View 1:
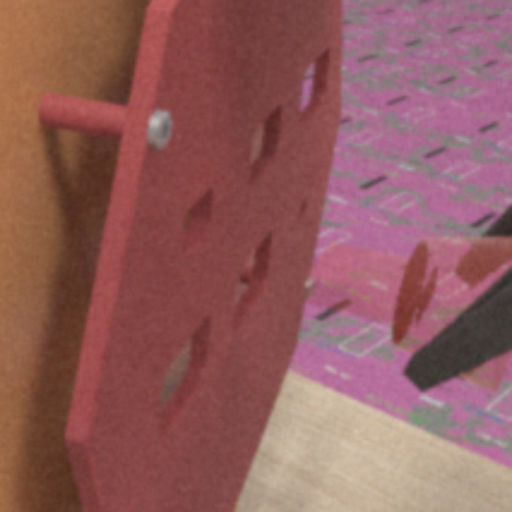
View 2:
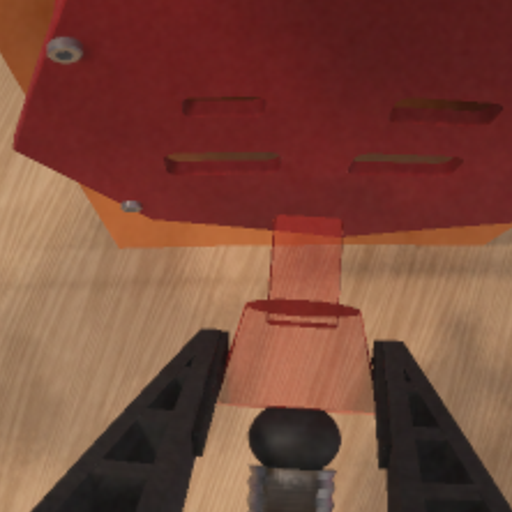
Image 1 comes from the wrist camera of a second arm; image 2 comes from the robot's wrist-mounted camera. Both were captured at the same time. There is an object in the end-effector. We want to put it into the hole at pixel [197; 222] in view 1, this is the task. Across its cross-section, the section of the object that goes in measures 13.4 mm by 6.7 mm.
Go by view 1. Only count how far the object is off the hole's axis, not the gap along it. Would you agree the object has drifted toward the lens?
No
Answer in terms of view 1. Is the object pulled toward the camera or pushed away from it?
pushed
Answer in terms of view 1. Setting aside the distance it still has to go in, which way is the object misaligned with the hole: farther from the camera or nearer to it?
Farther
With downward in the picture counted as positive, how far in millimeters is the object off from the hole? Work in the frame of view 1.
+4.4 mm
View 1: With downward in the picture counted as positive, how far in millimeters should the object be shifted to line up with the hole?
-4.4 mm
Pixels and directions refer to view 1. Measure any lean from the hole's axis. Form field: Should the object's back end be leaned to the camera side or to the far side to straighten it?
The back end should be leaned 6° to the far side.
